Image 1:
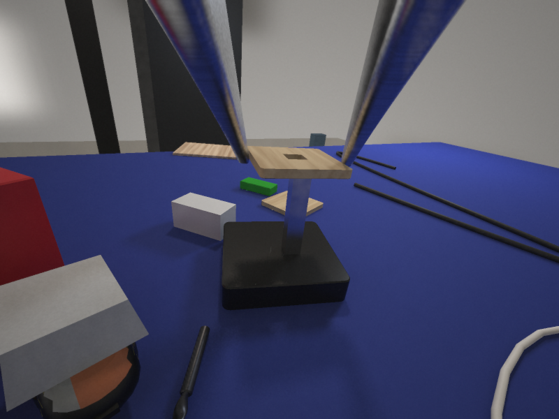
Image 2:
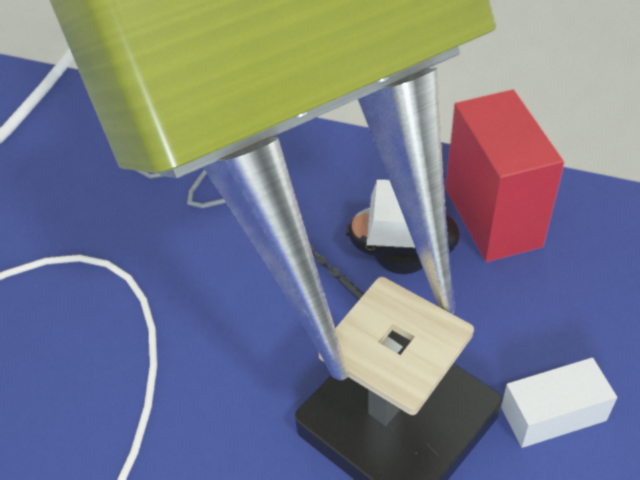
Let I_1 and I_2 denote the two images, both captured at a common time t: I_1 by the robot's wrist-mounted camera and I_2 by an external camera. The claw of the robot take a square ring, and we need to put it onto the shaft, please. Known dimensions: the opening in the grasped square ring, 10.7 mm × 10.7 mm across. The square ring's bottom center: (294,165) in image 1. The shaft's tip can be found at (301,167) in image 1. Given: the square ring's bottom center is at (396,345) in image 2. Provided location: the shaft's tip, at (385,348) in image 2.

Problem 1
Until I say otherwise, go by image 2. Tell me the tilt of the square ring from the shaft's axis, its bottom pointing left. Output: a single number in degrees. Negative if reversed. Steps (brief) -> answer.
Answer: Bottom at (396,345)
10 mm back along its center line: (396,331)
If it were straight, that would be at (396,331)
The difference has a component of 0.2 px right
At about 2.59 px/mm, that's 0.2 / 2.59 = 0.1 mm
Its top leans asin(0.1 / 10) = 1° that way, so its bottom points left
Answer: +1
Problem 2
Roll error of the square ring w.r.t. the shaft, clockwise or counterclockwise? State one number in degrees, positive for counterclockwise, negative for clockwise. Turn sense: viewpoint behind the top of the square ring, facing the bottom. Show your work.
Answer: Across its bottom, its midline runs from (349,318) to (445,374)
Matched to the shaft, that would run from (352,315) to (442,377)
So it's rolled about 5° counterclockwise
Answer: +5
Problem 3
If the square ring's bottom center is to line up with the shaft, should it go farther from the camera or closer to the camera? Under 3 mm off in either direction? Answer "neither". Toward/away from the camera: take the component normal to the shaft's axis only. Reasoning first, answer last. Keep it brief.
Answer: Image 2: bottom at (396,345), shaft at (385,348)
Image 1: bottom at (294,165), shaft at (301,167)
Let g be the gap along the axis, d the offset away from image 2's camera, and s the offset to the right in image 2
s ≈ 4.1 mm
In image 2 it looks 1.3 mm out along the axis: 0.54 g + 0.84 d - 0.01 s = 1.3
In image 1 it looks 0.7 mm out along the axis: 0.96 g - 0.21 d + 0.16 s = 0.7
Solving: g = 0.3 mm, d = 1.4 mm
Answer: neither
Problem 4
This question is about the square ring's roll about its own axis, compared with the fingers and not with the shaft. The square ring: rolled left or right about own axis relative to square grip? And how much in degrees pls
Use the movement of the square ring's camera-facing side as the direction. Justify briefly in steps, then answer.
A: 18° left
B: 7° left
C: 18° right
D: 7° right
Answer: Across its bottom, its midline runs from (349,318) to (445,374)
Square in the fingers, that would run from (361,308) to (433,385)
So it's rolled about 18° right
Answer: C
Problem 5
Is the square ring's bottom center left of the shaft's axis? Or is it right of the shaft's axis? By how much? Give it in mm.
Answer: 4.1 mm right
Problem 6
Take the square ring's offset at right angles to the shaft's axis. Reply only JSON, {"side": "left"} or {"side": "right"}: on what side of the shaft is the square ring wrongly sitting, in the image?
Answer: {"side": "right"}
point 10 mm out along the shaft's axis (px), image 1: (303,148)
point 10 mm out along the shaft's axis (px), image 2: (385,334)
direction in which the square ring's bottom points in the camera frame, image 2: [0.04, 0.64, 0.77]
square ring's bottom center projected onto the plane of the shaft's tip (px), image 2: (396,346)
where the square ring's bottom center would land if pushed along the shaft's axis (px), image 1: (293,165)
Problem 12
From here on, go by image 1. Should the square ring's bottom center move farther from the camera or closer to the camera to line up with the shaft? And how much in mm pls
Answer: 1.5 mm closer
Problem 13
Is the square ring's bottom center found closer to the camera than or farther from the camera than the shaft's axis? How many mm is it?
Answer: 1.5 mm farther
